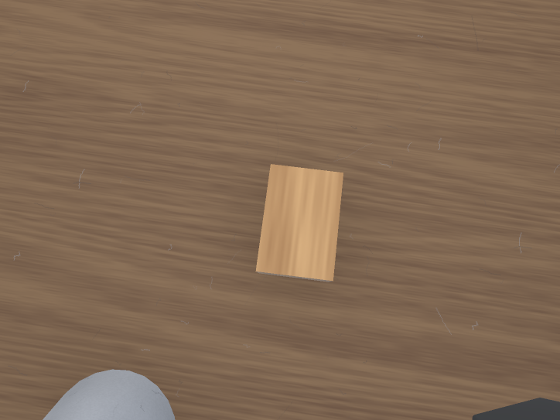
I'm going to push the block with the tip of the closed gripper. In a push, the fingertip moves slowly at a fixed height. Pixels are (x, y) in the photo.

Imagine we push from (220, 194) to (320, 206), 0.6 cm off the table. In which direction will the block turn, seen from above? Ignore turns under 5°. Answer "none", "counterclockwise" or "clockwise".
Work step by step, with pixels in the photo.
In the photo, it goes mostly right.
The center of mass is at (300, 224).
The push's line passes above the center of mass.
Pushing right, above the center of mass, turns it clockwise.
Answer: clockwise
